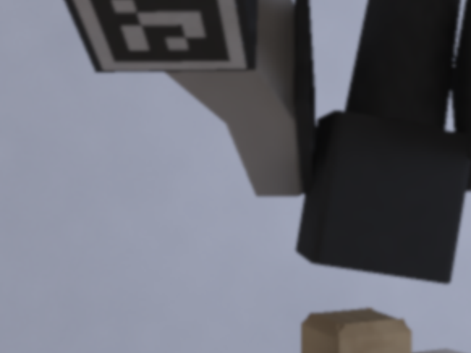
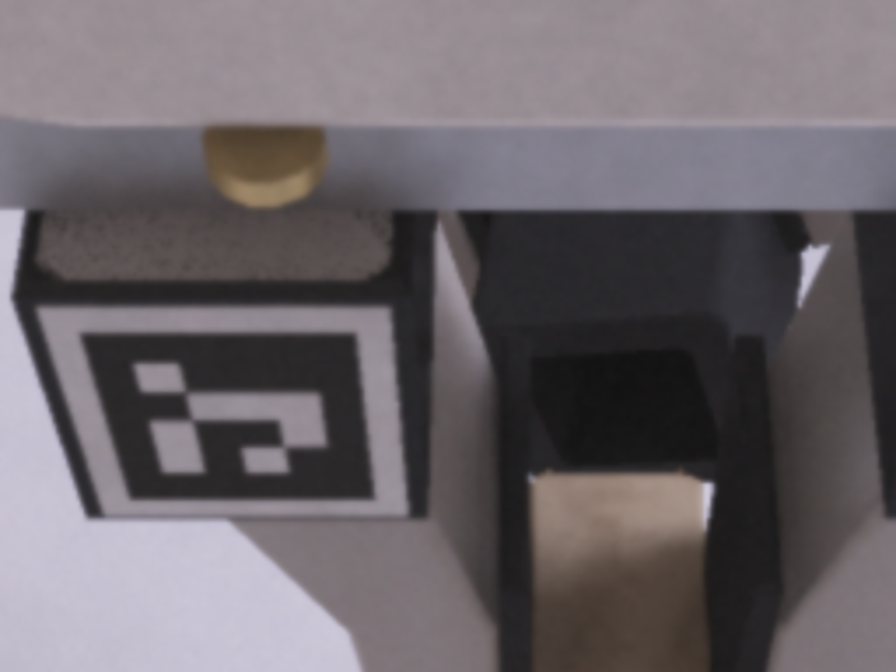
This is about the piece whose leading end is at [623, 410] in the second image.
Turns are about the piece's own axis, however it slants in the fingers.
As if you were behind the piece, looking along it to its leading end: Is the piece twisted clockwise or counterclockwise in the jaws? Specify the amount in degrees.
9 degrees counterclockwise

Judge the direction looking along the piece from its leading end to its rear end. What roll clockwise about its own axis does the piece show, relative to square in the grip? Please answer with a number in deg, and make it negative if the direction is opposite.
9

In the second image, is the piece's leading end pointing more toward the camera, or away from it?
Toward
